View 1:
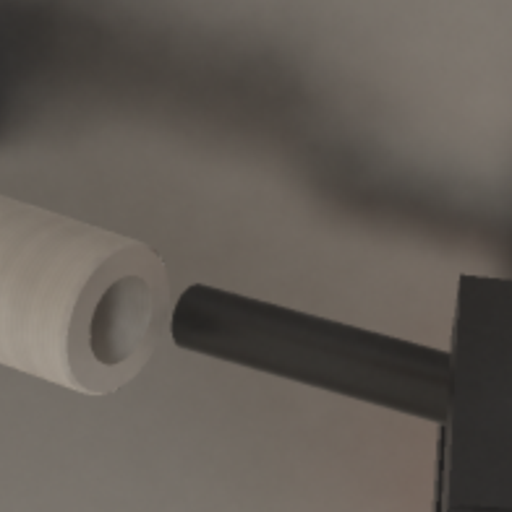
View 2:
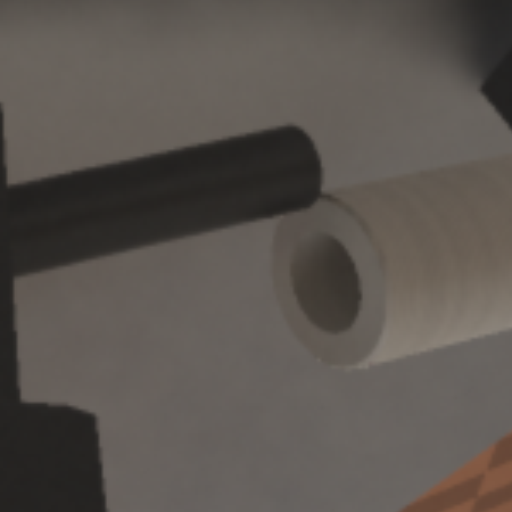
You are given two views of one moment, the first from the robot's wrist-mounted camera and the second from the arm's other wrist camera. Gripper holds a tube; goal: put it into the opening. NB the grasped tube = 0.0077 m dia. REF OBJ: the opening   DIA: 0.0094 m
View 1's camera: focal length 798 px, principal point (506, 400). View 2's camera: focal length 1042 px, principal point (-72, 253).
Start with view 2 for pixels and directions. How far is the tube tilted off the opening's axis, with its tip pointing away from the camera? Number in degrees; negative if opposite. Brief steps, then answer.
If it were straight, the tube would be seen about 54° from end-on
It's seen about 57° from end-on
Its tail end leans 57 - 54 = 3° away from the camera, so its tip points toward the camera
So: -3

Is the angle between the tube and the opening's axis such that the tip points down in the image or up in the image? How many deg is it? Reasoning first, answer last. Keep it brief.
Tip at (295, 167)
20 mm back along its center line: (89, 214)
If it were straight, that would be at (93, 206)
The difference has a component of 6.3 px down in the image
At about 11.88 px/mm, that's 6.3 / 11.88 = 0.5 mm
Its tail end leans asin(0.5 / 20) = 1° that way, so its tip points up in the image
So: Up, 1°

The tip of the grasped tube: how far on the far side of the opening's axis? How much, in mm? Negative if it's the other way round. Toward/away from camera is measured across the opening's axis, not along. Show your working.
View 2: tip at (295, 167), opening at (324, 282)
View 1: tip at (192, 316), opening at (122, 320)
Let g be the gap along the axis, d the offset away from view 2's camera, and s the offset downward in view 2
s ≈ -10.6 mm
In view 2 it looks -0.2 mm out along the axis: 0.8 g + 0.59 d + 0.04 s = -0.2
In view 1 it looks -3.0 mm across the axis (down is positive): -0.91 d + 0.4 s = -3.0
Solving: g = 1.3 mm, d = -1.4 mm
So: -1.4
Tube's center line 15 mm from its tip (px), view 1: (313, 351)
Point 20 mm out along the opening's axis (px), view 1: (304, 383)
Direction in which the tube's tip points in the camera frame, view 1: [-0.95, -0.27, 0.15]
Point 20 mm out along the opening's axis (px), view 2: (127, 328)
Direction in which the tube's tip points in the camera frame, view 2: [0.95, -0.22, 0.22]
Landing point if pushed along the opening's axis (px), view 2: (307, 165)
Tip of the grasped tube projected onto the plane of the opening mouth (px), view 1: (182, 313)
